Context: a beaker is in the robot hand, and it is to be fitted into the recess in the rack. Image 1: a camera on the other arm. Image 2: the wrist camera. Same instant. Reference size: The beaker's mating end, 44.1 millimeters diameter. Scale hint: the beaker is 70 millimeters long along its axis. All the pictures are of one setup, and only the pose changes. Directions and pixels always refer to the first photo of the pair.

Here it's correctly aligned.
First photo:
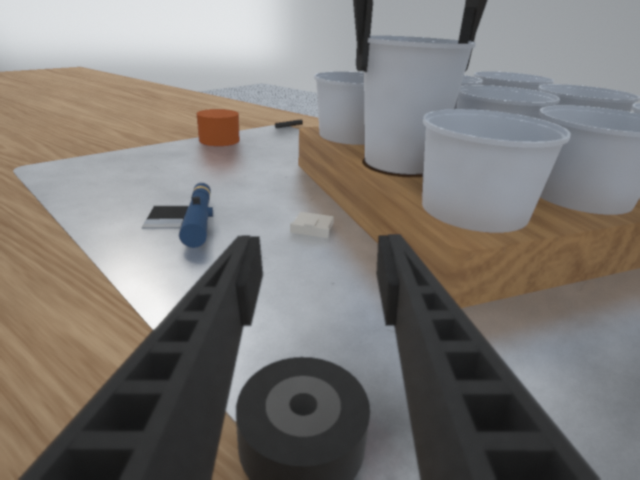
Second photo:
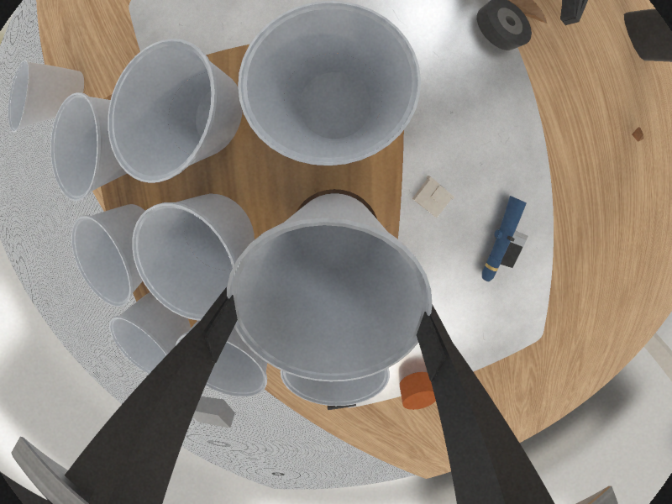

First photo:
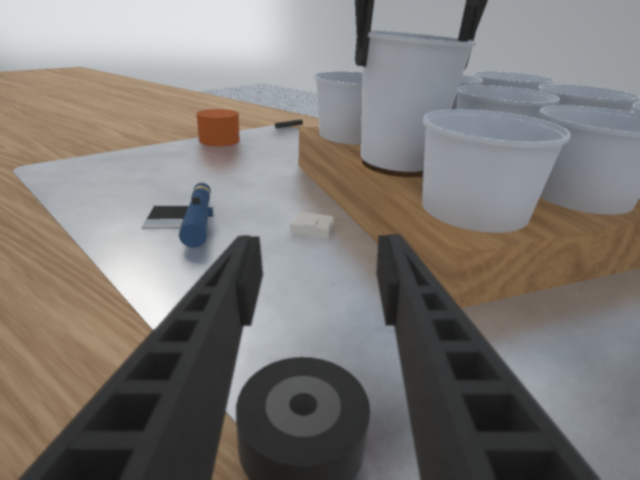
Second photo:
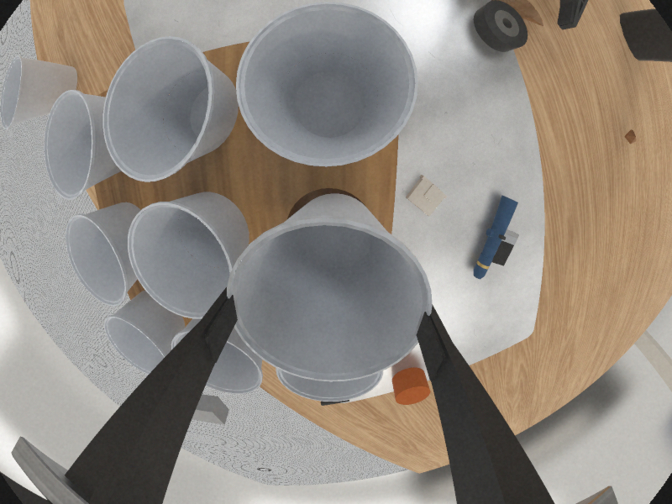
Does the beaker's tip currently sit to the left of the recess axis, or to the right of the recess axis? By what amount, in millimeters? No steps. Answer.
2.7 mm left
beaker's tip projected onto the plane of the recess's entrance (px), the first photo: [395, 164]
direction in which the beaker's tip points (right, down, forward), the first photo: [-0.08, 0.88, 0.47]

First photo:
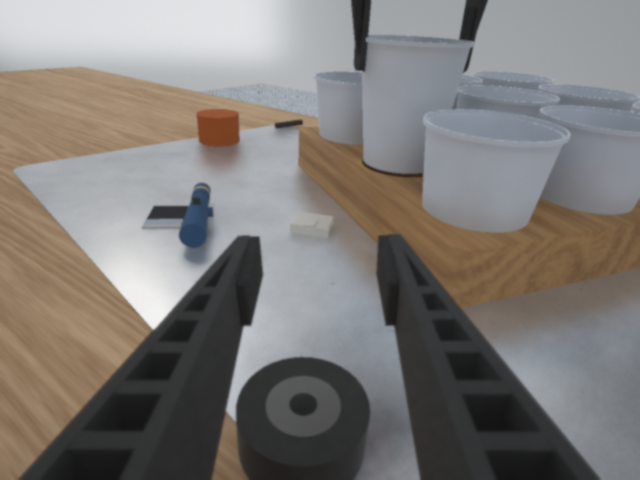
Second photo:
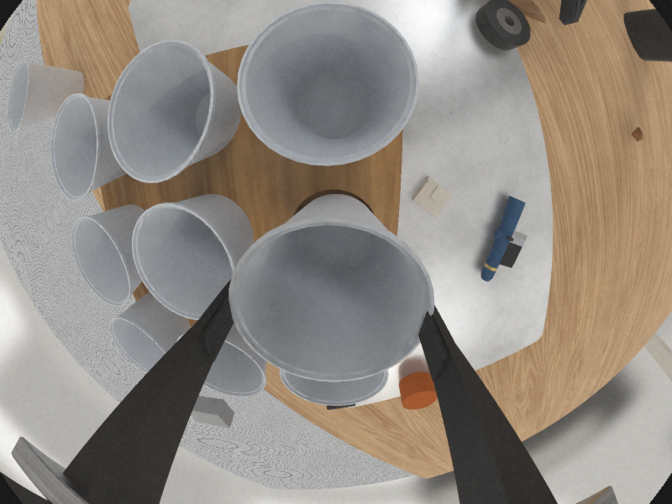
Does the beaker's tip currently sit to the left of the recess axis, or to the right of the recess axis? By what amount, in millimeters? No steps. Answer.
1.0 mm left
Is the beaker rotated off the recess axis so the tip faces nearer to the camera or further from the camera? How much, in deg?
0.2° further
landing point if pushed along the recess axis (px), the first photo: [398, 164]
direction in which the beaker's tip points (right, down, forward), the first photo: [-0.04, 0.88, 0.47]

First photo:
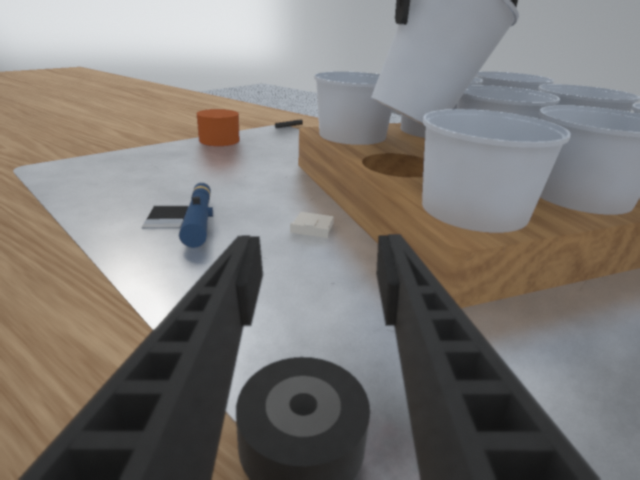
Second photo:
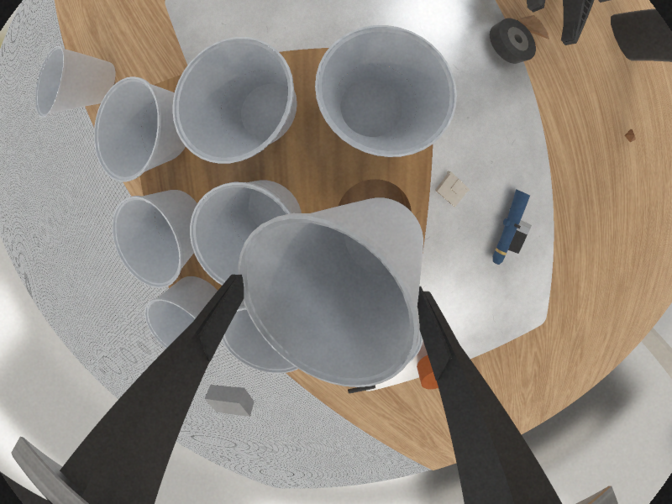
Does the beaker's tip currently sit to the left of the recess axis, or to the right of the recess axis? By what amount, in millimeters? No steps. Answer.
1.8 mm left
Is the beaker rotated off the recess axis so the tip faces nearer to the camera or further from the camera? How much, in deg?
12.9° nearer
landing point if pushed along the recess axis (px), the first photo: [397, 163]
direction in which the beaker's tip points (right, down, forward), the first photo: [-0.43, 0.85, 0.30]

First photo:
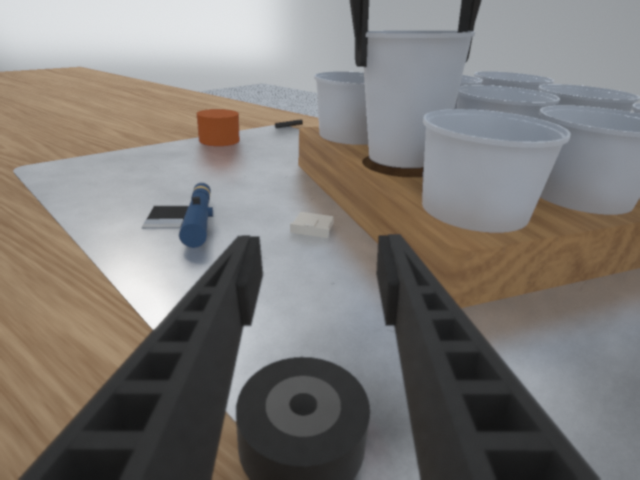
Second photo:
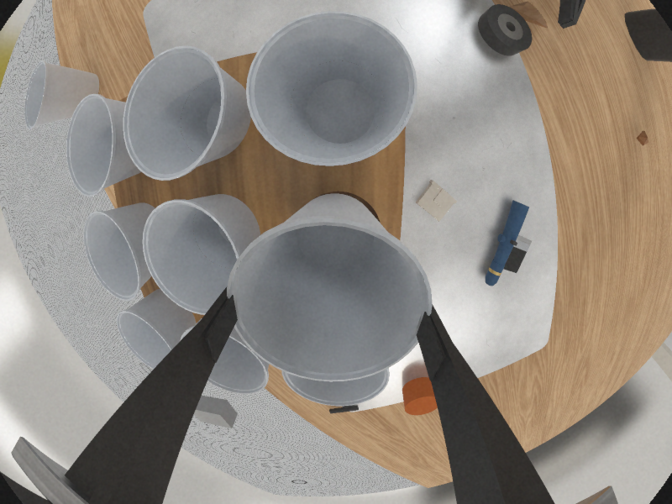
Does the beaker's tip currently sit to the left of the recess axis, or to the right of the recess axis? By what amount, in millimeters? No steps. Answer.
2.3 mm right
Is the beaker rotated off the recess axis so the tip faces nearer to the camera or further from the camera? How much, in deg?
0.3° nearer
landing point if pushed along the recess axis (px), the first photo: [403, 165]
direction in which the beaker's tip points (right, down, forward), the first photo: [0.01, 0.89, 0.46]

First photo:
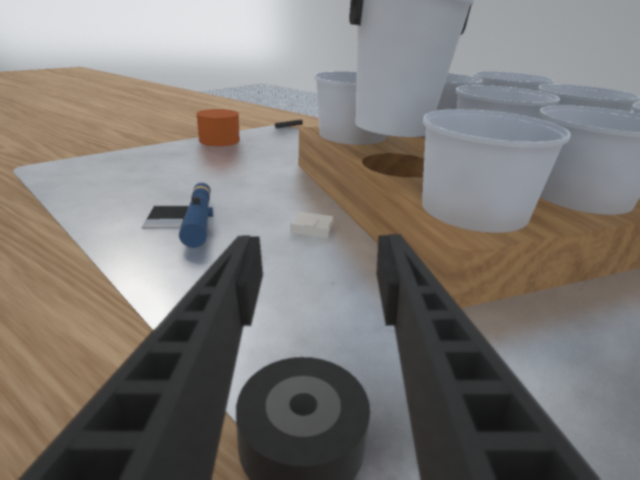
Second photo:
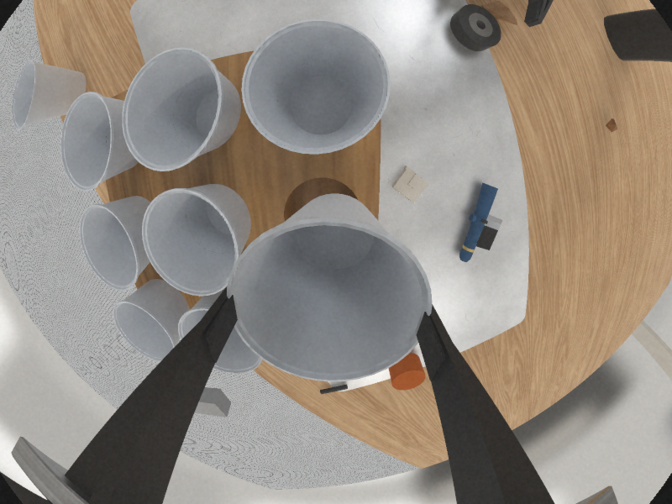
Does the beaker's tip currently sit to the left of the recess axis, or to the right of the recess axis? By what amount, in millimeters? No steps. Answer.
7.8 mm left
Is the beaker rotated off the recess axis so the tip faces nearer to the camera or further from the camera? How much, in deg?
1.2° nearer
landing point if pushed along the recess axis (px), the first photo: [387, 163]
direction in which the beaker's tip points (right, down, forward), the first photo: [-0.09, 0.89, 0.46]
